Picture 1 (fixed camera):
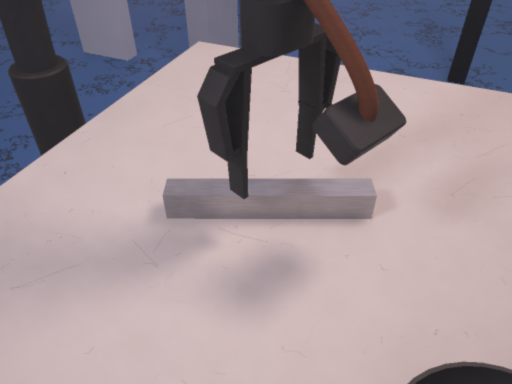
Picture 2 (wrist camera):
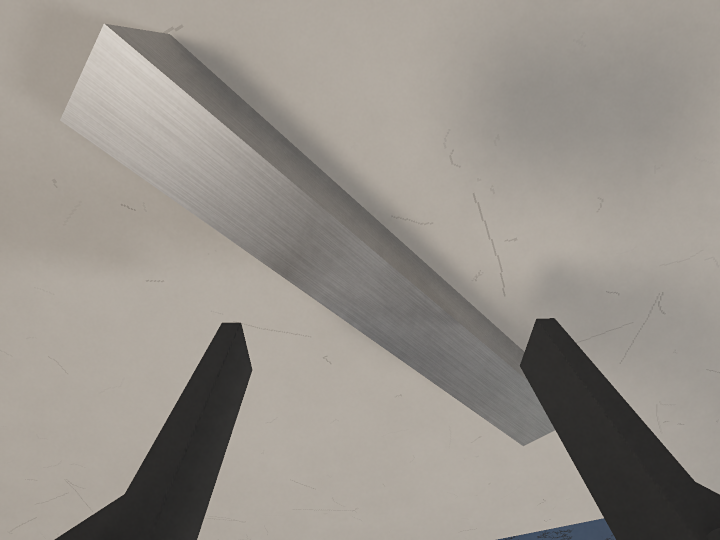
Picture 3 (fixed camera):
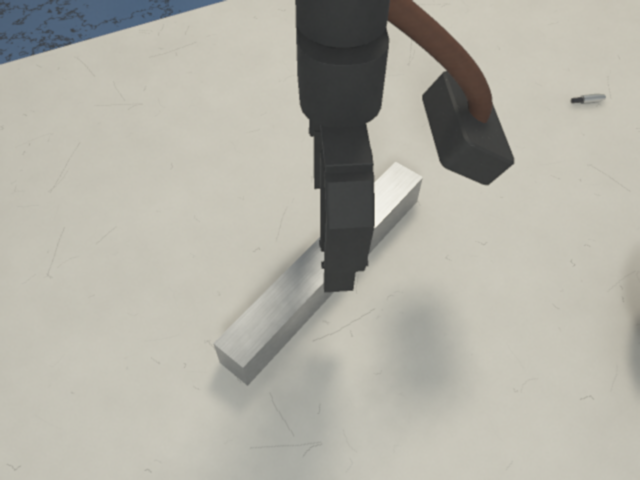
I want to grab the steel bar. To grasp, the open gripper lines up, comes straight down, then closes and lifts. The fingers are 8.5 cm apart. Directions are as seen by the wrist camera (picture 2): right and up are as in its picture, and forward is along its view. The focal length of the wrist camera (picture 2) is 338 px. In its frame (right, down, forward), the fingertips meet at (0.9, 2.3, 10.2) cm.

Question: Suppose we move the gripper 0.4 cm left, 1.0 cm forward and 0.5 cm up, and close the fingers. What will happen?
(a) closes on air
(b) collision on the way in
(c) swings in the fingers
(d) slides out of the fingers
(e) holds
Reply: a
